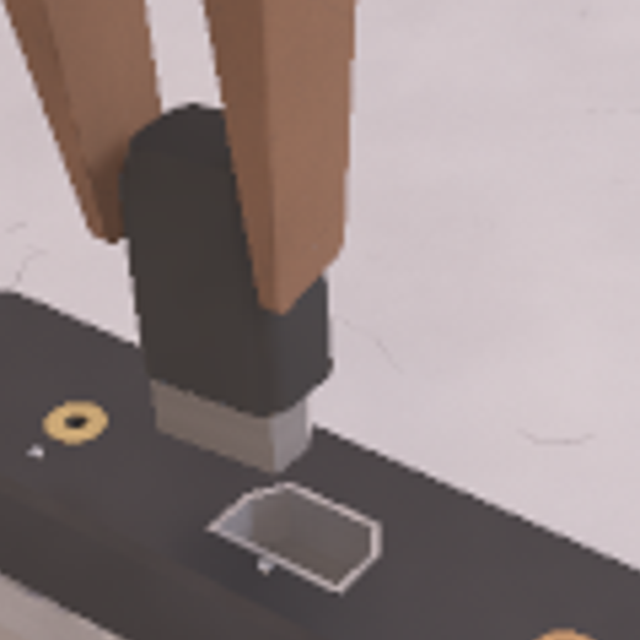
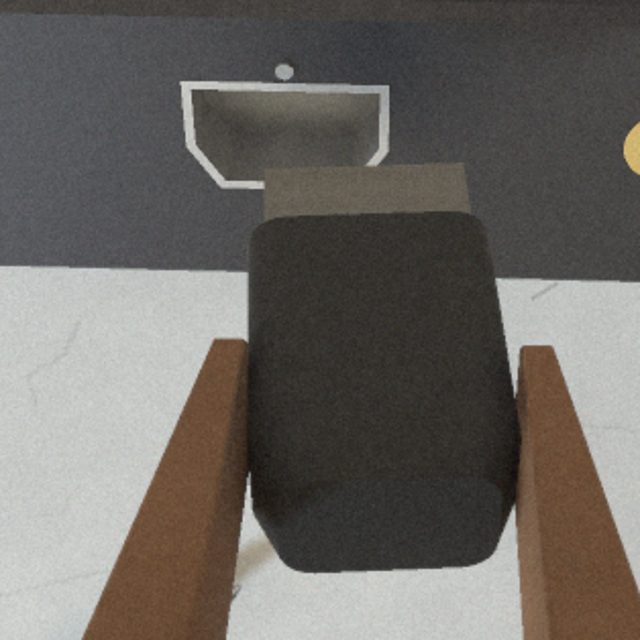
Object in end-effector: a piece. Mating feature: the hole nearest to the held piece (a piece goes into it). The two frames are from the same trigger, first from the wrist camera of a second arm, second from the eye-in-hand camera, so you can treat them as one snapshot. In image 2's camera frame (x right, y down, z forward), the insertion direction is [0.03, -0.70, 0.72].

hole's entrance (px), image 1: [303, 531]
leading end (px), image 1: [243, 430]
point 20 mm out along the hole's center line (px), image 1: [301, 421]
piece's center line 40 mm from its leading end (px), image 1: [216, 170]
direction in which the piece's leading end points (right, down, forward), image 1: [0.12, 0.74, 0.66]
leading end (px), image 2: [363, 210]
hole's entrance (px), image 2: [286, 137]
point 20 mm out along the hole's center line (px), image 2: [274, 246]
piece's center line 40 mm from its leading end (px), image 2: [385, 487]
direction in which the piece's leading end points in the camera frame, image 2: [-0.05, -0.71, 0.70]
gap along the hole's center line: 14.8 mm
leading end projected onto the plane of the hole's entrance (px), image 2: [368, 131]
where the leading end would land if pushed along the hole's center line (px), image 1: [247, 510]

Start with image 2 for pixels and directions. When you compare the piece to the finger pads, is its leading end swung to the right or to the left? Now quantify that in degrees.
left, 5 degrees

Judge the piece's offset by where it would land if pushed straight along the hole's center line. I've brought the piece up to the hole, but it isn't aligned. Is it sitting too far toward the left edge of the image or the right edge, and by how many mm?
The right edge, 9.4 mm

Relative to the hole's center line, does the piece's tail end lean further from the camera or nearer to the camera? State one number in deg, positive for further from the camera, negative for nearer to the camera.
1

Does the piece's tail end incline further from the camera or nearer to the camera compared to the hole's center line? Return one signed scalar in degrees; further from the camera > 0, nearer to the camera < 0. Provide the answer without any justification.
1

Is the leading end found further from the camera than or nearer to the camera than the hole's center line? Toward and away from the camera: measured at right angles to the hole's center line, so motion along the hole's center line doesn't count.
nearer

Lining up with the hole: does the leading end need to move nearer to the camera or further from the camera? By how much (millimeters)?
further, 1.9 mm

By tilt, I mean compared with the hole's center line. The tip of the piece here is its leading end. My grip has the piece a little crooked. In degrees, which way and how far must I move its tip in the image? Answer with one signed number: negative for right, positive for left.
-5°

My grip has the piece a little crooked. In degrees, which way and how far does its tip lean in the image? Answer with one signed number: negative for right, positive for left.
5°
